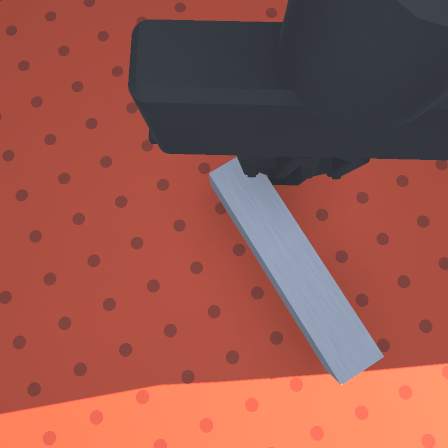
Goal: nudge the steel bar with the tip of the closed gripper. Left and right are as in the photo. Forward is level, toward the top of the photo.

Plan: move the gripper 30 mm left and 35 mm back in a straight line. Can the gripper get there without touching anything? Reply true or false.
false
